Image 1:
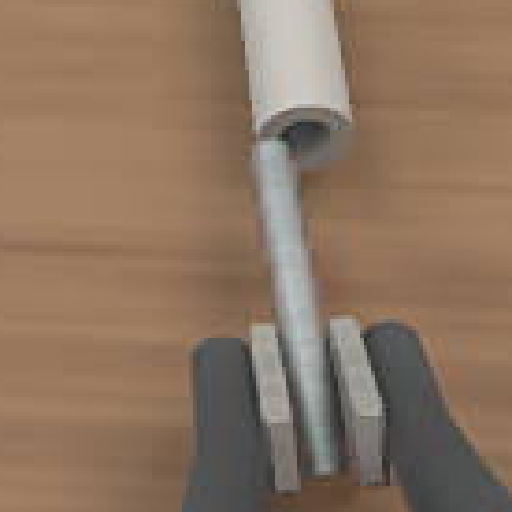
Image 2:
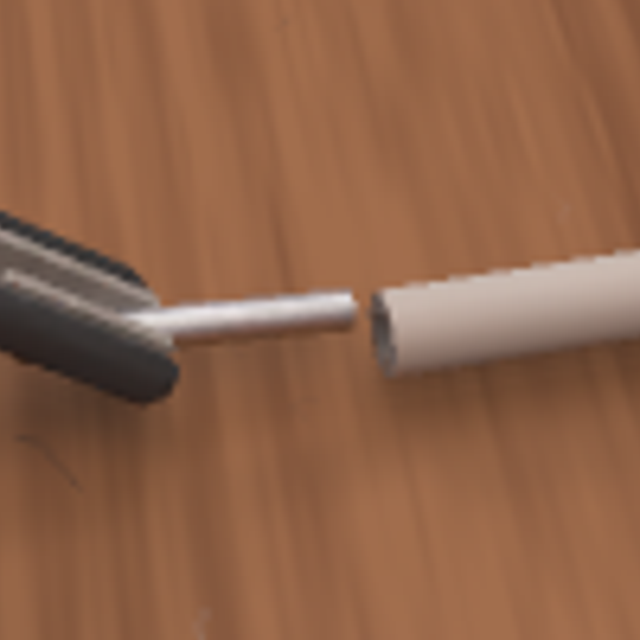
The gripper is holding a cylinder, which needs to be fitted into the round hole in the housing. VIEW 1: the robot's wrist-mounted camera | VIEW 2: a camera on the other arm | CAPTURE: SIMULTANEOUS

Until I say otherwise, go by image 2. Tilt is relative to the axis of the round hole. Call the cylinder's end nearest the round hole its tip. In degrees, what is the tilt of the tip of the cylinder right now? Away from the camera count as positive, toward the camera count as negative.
+5°

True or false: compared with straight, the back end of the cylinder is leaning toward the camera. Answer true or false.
true

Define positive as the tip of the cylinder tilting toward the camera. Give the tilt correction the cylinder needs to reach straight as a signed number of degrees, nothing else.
5

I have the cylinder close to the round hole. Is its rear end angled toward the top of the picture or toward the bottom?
Top

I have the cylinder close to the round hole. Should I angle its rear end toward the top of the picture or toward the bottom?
Bottom

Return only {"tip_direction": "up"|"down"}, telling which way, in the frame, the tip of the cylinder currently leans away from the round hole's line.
{"tip_direction": "down"}

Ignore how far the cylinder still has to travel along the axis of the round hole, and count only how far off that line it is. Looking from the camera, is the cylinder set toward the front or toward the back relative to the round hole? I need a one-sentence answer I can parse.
It is set toward the back.

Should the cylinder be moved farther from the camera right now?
No

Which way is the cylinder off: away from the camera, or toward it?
away

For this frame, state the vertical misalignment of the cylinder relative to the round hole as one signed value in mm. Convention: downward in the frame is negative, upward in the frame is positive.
+3 mm

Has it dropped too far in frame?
No
